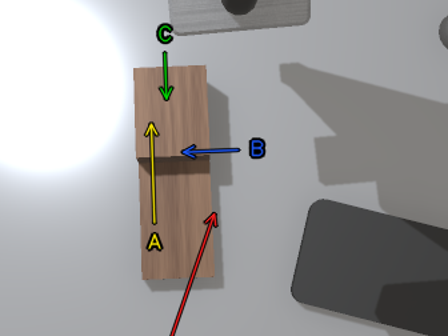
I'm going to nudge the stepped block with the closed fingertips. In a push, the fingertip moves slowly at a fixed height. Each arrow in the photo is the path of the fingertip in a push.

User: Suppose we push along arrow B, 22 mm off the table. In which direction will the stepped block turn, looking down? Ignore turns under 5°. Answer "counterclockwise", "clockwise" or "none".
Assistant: none
